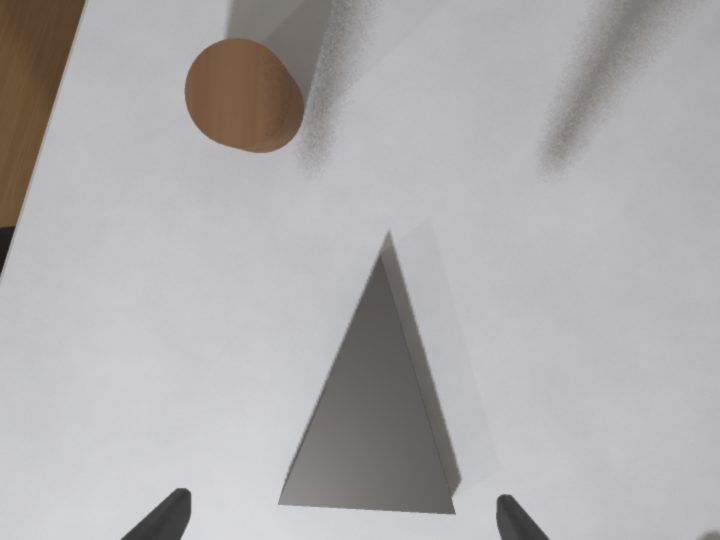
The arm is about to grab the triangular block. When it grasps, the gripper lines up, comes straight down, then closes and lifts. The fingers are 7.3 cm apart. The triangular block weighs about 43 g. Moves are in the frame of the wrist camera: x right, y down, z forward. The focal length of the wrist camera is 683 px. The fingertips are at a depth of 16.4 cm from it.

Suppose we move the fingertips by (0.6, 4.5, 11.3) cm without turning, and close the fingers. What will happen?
The fingers miss it, and close on air.

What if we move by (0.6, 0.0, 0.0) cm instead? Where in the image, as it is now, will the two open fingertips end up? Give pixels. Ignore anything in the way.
(214, 502) and (519, 508)
